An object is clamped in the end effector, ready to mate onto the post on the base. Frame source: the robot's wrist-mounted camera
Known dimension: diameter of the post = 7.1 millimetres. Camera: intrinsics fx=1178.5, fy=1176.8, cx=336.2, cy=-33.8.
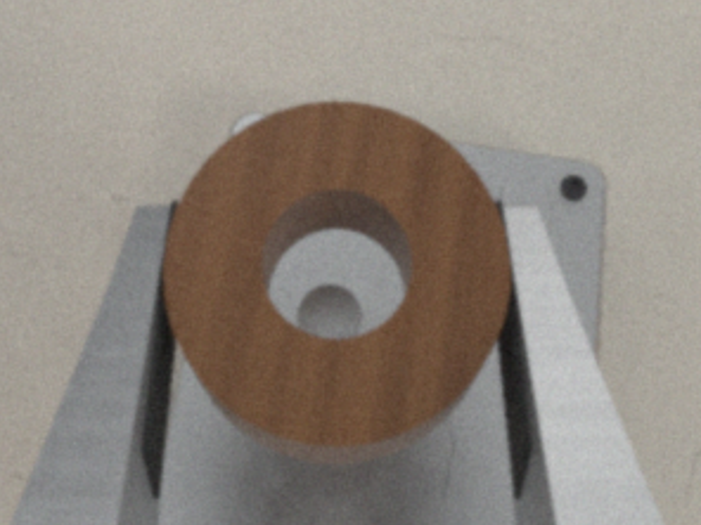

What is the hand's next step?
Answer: It's lined up and straight, so push it straight on.
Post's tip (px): (329, 316)
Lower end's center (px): (336, 296)
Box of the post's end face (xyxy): [297, 284, 362, 350]
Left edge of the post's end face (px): (297, 316)
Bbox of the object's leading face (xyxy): [180, 148, 492, 464]
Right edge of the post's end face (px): (362, 316)
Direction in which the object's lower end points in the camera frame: [0.00, 0.48, 0.88]
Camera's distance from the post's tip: 13.4 cm
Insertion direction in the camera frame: [0.00, 0.49, 0.87]
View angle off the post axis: 12.5 deg
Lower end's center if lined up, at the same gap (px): (329, 293)
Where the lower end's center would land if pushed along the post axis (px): (336, 319)
